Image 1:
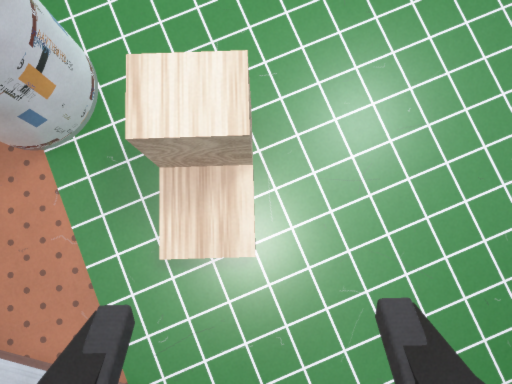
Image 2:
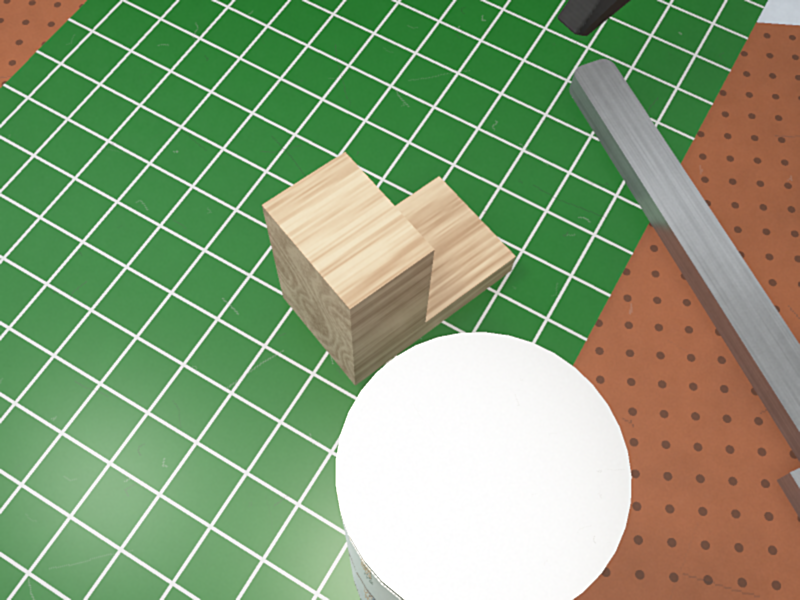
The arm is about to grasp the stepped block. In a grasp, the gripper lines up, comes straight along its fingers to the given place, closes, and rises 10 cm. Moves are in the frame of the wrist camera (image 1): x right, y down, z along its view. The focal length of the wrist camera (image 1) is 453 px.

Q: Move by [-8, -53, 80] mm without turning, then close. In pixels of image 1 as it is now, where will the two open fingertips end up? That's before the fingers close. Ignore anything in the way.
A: [164, 140] and [306, 136]

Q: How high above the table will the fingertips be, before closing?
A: 48 mm

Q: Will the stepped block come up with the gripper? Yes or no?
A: No

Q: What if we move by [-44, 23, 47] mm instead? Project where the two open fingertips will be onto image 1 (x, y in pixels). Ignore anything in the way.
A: [46, 341] and [216, 337]

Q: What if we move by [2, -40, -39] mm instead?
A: [83, 138] and [451, 127]

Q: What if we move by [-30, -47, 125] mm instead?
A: [140, 161] and [255, 158]
